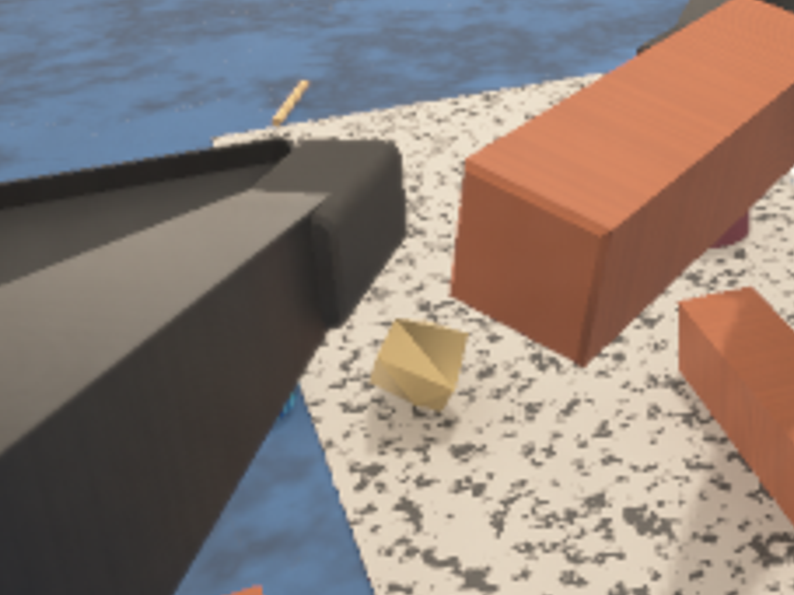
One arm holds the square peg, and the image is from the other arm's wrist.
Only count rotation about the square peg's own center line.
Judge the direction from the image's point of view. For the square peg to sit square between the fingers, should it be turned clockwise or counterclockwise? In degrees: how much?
15° counterclockwise
